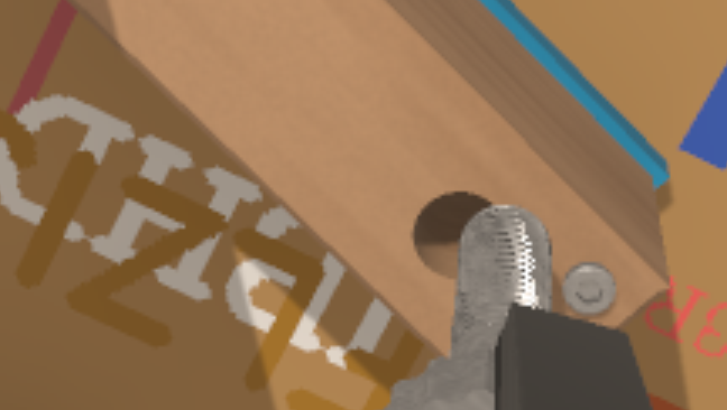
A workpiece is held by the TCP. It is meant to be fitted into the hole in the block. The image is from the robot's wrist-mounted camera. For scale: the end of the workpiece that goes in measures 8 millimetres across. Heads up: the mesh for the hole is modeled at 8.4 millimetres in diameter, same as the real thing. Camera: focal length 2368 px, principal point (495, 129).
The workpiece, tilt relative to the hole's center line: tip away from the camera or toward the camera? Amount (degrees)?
toward, 3 deg
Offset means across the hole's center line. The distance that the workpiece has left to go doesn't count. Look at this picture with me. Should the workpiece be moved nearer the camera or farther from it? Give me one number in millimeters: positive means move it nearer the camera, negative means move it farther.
-2.8 mm
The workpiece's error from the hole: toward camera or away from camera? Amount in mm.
Toward camera, 2.8 mm.
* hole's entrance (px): (460, 236)
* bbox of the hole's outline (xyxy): [413, 191, 507, 279]
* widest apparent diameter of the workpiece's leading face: 90 px
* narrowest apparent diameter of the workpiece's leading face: 82 px
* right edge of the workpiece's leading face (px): (550, 246)
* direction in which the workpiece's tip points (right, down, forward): [0.02, -0.37, 0.93]
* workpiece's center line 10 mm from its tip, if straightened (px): (505, 290)
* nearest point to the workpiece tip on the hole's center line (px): (458, 274)
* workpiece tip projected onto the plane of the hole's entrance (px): (505, 207)
